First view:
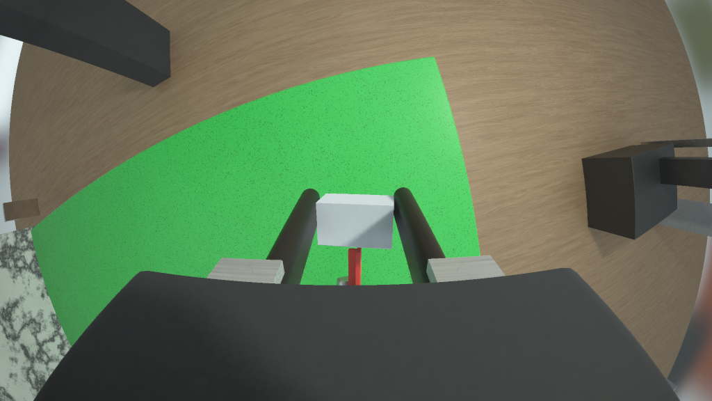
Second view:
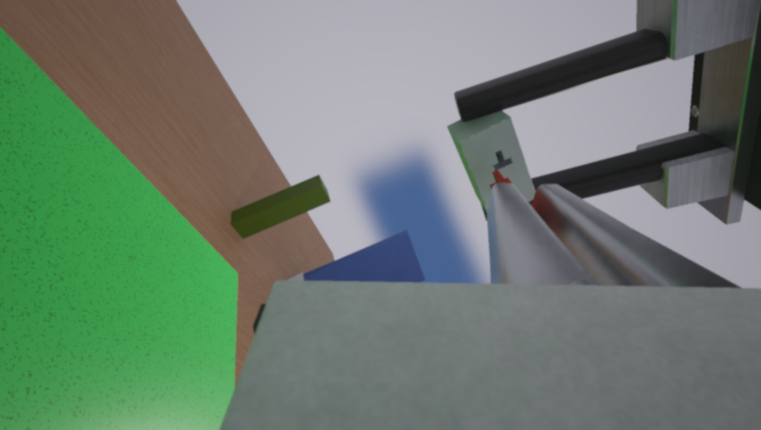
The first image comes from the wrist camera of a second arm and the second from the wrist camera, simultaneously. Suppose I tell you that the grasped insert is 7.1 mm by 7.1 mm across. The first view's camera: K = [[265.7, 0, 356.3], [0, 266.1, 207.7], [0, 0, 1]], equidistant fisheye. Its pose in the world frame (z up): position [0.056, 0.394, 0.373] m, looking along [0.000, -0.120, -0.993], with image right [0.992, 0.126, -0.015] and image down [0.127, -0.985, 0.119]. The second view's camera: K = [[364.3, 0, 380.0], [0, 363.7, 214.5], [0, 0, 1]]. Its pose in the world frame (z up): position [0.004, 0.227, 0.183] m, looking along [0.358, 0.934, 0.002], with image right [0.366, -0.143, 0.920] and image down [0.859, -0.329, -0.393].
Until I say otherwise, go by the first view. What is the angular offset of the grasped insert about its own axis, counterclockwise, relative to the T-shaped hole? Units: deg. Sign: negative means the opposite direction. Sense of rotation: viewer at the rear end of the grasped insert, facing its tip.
-1
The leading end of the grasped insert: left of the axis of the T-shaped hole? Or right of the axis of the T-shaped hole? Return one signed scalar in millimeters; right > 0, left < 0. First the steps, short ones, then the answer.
Tip at (354, 248), T-shaped hole at (347, 240)
Gap along the axis ≈ 6.9 mm
Pushed straight in, it lands at (354, 237)
Its miss has a component of 7.0 px right
Scale that way ≈ 1.85 px/mm
Offset = 7.0 / 1.85 = 3.8 mm
Final answer: 3.8
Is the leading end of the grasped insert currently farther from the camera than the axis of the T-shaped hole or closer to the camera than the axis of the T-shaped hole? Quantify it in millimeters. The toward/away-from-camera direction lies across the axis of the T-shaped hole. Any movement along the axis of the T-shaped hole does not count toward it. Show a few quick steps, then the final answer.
The first view: tip at (354, 248), T-shaped hole at (347, 240)
The second view: tip at (497, 178), T-shaped hole at (501, 159)
Let g be the gap along the axis, d the offset away from the first view's camera, and s the offset to the right in the first view
s ≈ 3.8 mm
In the first view it looks 4.7 mm out along the axis: 0.92 g - 0.39 d + 0.01 s = 4.7
In the second view it looks -5.5 mm across the axis (right is positive): -0.89 d - 0.46 s = -5.5
Solving: g = 6.9 mm, d = 4.2 mm
Final answer: Farther, 4.2 mm
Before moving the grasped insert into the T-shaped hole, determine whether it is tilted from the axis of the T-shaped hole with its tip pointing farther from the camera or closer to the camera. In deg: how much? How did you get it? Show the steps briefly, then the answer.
Tip at (354, 248)
20 mm back along its center line: (354, 279)
If it were straight, that would be at (354, 279)
The difference has a component of 0.4 px farther from the camera
At about 0.87 px/mm, that's 0.4 / 0.87 = 0.5 mm
Its rear end leans asin(0.5 / 20) = 1° that way, so its tip points closer to the camera
Final answer: Closer, 1 degree
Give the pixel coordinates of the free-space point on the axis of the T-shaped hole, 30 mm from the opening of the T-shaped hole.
(348, 287)
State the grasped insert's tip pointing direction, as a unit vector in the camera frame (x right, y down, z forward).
[0.01, -0.95, -0.30]
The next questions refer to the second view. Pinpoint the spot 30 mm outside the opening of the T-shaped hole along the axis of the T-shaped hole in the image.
(531, 192)
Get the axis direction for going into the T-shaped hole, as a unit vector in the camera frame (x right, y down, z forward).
[-0.04, -0.49, 0.87]
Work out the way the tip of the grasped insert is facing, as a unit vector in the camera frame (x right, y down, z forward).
[-0.01, -0.49, 0.87]
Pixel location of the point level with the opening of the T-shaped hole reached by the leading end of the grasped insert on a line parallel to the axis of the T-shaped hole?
(491, 171)
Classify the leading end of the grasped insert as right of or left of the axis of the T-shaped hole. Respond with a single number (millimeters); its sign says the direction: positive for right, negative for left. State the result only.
-2.9
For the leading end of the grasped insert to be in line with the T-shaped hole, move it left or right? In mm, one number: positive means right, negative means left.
2.9
